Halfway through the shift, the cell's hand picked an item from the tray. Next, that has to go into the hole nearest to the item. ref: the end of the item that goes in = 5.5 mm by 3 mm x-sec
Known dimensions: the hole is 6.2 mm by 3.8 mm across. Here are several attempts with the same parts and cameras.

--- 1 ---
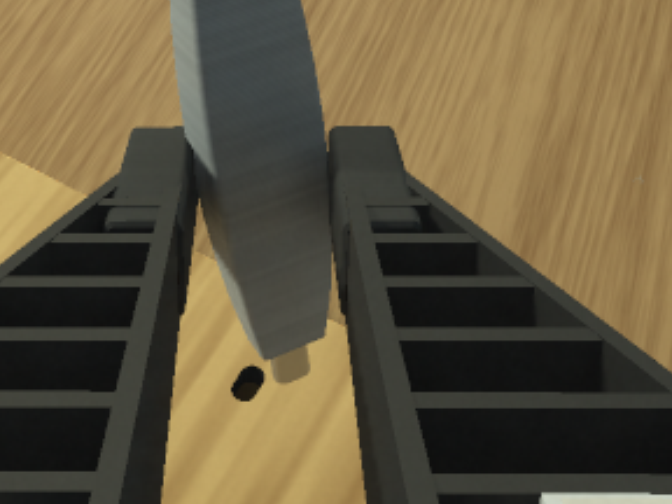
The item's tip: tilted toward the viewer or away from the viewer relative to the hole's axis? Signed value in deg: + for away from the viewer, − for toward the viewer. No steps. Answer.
-17

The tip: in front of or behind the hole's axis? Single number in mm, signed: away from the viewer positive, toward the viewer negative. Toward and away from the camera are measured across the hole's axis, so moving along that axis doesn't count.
-2.8

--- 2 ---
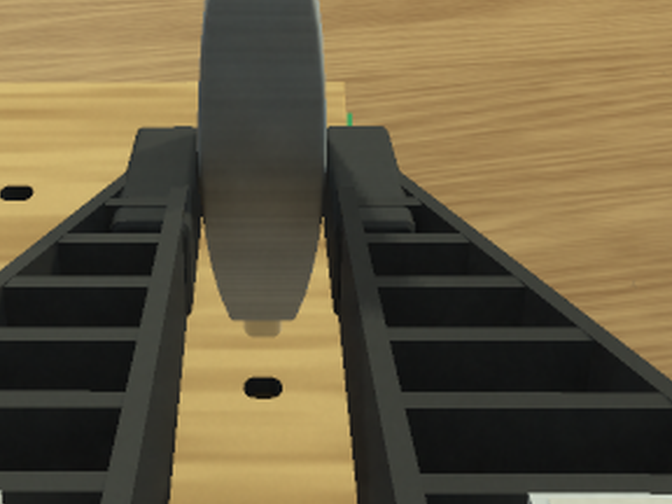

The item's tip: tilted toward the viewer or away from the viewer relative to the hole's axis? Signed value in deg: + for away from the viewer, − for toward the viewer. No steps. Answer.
0

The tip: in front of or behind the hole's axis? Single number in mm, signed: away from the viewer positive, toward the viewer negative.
0.0

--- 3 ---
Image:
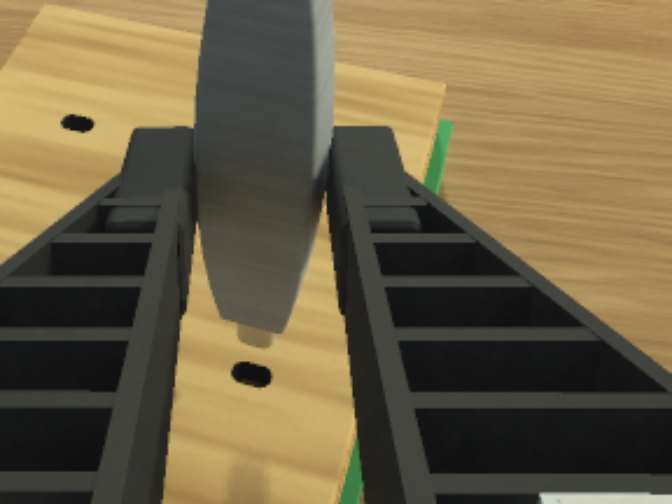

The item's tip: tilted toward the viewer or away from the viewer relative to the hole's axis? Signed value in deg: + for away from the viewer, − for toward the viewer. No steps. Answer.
-3

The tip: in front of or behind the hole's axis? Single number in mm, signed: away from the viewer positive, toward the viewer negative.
+2.1

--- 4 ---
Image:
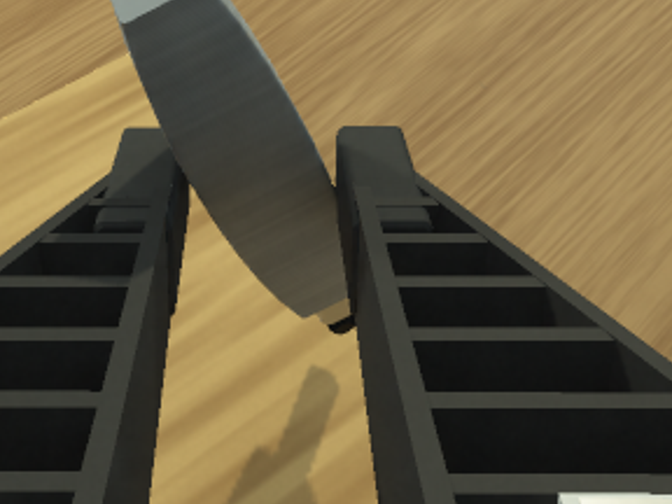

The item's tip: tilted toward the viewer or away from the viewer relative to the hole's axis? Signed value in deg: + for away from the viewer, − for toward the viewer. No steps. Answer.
+6

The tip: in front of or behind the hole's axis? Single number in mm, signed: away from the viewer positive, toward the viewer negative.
-1.5

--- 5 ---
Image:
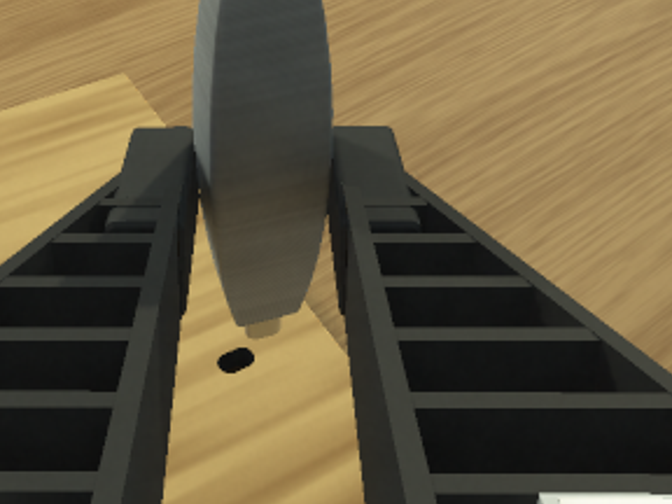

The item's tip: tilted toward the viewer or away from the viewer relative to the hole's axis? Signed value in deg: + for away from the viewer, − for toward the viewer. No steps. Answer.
+5

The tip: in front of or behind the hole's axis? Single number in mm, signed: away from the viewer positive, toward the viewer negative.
-2.6

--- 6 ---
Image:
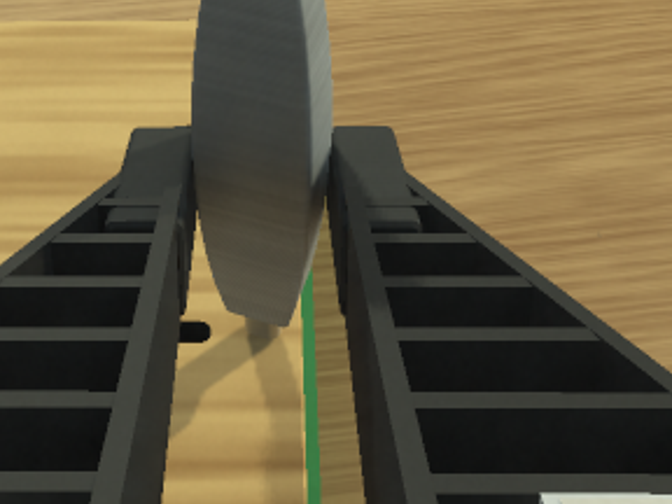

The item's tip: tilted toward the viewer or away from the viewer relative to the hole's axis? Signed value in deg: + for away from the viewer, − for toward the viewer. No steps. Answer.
0

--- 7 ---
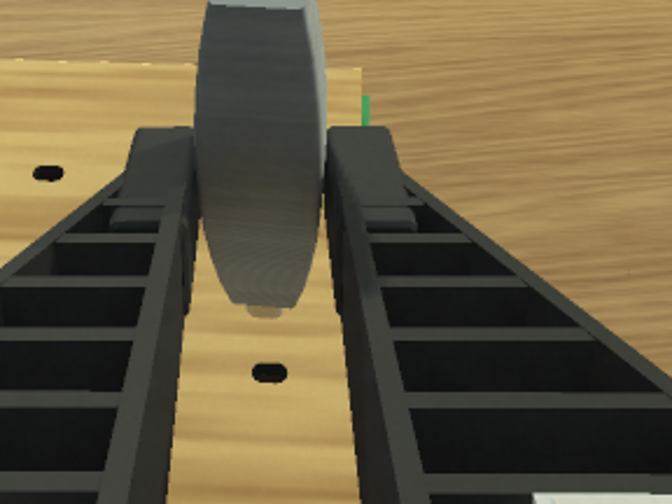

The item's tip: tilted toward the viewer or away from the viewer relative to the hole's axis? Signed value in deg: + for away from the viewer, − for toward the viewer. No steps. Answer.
0

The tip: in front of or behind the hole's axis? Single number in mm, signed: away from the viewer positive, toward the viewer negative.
-3.2

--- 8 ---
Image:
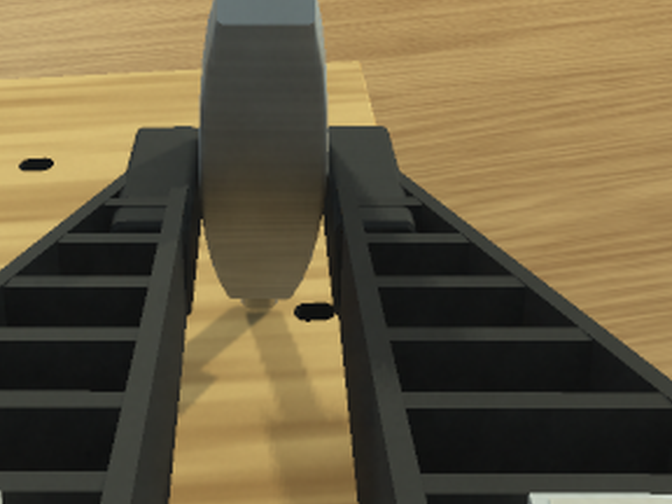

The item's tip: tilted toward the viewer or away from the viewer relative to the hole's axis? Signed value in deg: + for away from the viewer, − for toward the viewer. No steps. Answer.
+21

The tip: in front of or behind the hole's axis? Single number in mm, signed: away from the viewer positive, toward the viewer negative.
+1.7
